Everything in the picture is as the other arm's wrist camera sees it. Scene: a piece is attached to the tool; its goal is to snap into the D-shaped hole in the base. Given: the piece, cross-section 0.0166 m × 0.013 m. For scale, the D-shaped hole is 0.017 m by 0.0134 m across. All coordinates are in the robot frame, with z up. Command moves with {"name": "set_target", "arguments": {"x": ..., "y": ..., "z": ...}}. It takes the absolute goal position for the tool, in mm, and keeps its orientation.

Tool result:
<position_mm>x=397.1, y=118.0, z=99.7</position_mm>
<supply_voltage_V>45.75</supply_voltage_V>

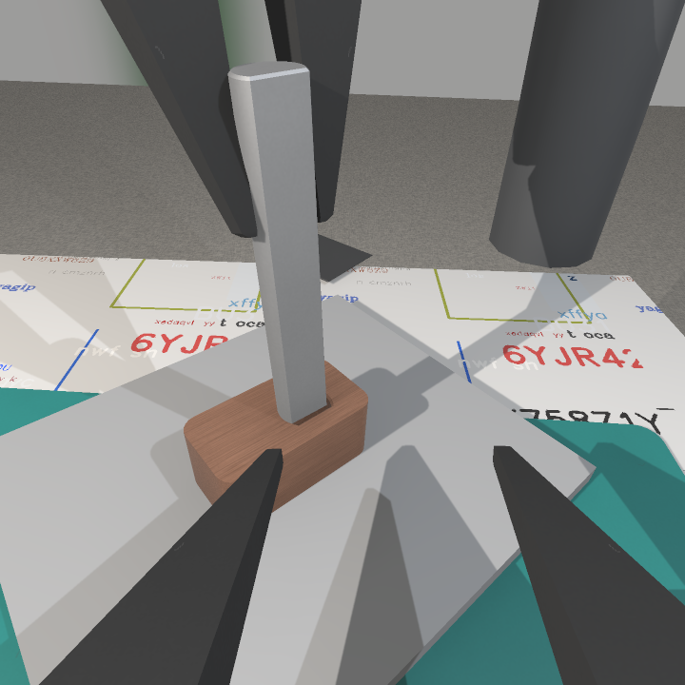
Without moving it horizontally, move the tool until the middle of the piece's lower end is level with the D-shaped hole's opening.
{"name": "set_target", "arguments": {"x": 397.1, "y": 118.0, "z": 99.1}}

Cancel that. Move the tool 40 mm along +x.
{"name": "set_target", "arguments": {"x": 437.1, "y": 118.0, "z": 99.7}}
